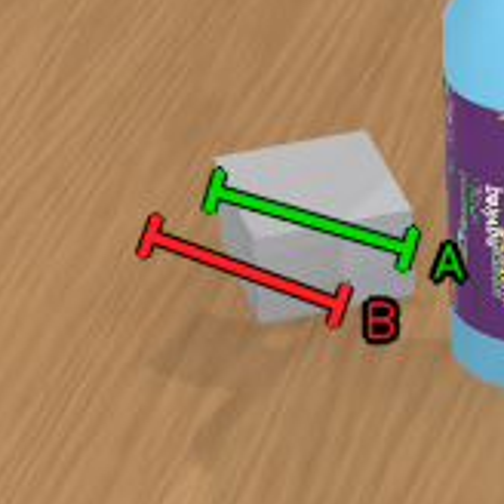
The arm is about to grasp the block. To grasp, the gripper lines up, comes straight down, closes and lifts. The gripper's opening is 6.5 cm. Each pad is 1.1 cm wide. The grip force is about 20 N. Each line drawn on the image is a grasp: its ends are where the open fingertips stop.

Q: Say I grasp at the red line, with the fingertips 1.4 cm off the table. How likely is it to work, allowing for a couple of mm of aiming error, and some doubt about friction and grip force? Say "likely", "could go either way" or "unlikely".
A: unlikely
